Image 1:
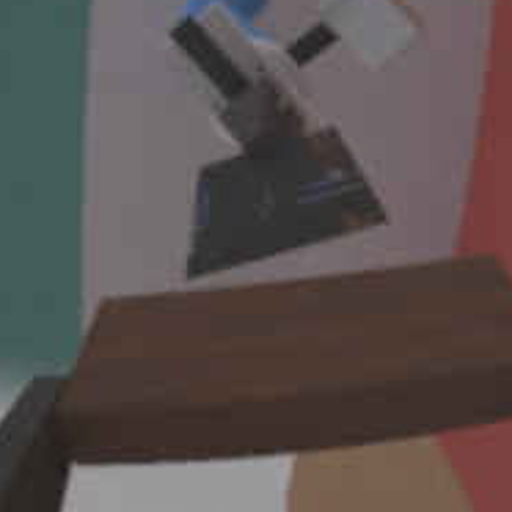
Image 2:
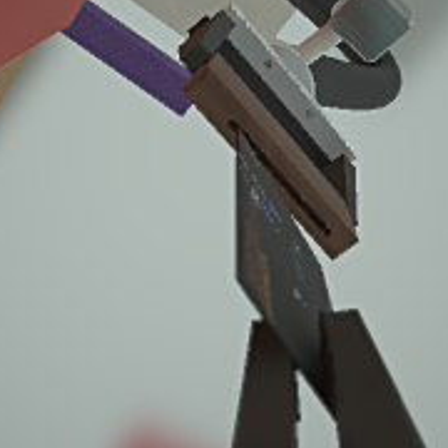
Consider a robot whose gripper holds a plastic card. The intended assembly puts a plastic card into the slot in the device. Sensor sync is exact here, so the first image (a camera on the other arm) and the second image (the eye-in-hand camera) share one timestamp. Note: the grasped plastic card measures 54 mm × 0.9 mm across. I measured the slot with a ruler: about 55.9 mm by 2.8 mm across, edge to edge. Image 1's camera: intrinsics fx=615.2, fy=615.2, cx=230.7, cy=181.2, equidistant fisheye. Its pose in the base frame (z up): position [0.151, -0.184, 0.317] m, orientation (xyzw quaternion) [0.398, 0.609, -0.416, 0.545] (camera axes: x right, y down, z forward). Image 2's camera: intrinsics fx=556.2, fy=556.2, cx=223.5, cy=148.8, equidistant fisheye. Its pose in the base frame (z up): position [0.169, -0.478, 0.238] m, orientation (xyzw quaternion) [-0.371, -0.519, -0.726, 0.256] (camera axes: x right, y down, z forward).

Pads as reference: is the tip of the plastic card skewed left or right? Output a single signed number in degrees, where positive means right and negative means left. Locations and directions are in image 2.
-1

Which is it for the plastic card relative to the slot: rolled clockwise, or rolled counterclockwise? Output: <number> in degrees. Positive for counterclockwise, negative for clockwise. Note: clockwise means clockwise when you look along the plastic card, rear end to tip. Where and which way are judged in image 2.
-10

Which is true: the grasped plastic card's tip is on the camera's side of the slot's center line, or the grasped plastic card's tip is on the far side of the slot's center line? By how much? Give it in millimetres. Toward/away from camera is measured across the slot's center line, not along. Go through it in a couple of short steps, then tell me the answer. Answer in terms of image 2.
Image 2: tip at (281, 201), slot at (281, 180)
Image 1: tip at (286, 250), slot at (282, 303)
Let g be the gap along the axis, d the offset away from image 2's camera, and s the offset to the right in image 2
s ≈ -0.8 mm
In image 2 it looks 6.3 mm out along the axis: 0.36 g + 0.93 d + 0.01 s = 6.3
In image 1 it looks 12.9 mm out along the axis: 0.51 g - 0.47 d + 0.72 s = 12.9
Solving: g = 24.1 mm, d = -2.5 mm
Answer: 2.5 mm to the camera's side

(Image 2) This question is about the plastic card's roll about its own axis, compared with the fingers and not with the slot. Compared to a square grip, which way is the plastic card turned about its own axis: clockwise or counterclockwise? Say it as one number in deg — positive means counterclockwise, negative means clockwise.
23
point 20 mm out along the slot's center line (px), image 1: (277, 261)
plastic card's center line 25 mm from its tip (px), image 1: (279, 211)
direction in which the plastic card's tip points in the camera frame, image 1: [0.00, 0.36, -0.93]
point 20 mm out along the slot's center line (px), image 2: (284, 202)
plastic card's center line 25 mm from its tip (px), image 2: (288, 236)
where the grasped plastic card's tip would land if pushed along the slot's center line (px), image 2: (278, 174)
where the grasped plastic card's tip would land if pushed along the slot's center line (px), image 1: (293, 299)

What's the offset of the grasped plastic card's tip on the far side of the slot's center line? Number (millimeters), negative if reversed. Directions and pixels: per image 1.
-0.6
